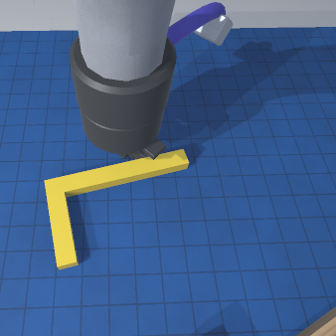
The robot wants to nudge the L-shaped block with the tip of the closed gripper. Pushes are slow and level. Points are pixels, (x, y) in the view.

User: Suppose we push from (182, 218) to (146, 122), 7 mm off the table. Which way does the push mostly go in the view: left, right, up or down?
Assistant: up

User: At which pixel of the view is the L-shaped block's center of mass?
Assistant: (101, 190)

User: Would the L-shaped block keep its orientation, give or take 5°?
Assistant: No
